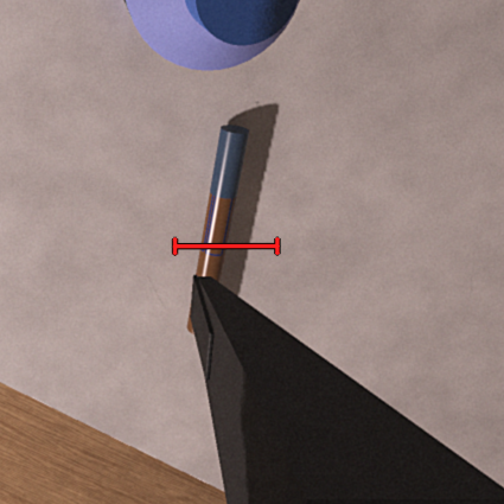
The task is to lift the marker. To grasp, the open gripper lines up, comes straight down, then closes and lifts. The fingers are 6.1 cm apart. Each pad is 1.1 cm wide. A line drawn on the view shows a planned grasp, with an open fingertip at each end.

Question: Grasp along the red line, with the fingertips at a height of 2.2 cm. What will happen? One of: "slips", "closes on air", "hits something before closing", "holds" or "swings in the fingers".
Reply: closes on air
